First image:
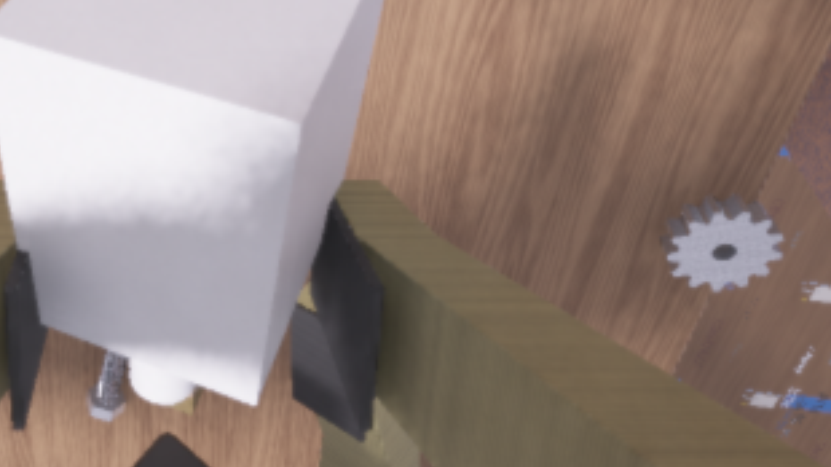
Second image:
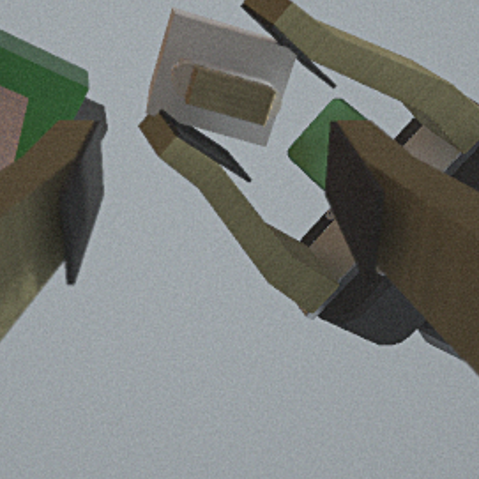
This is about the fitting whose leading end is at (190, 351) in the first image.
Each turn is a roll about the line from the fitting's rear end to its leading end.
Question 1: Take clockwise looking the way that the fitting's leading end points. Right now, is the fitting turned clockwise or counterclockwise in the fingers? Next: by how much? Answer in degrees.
Clockwise, 24°
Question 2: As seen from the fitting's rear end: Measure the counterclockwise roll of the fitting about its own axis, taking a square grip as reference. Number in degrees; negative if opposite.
-24
